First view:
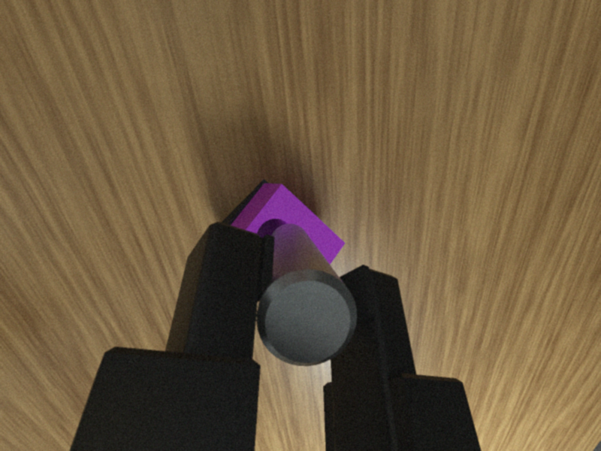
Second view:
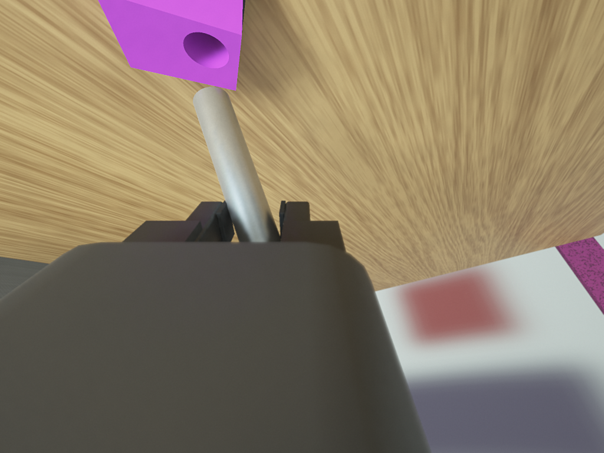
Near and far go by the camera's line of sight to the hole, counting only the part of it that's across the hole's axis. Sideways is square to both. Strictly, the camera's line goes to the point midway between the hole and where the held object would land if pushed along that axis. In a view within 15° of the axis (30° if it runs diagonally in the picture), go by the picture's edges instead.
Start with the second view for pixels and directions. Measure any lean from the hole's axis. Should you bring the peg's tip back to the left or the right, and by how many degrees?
The right, 17°
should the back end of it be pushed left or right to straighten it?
left
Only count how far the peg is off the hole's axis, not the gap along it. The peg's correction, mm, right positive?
-3 mm
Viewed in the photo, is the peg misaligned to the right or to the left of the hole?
Right
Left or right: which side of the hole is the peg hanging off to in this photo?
right
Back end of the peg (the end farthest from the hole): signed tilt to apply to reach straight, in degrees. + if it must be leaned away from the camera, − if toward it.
13°
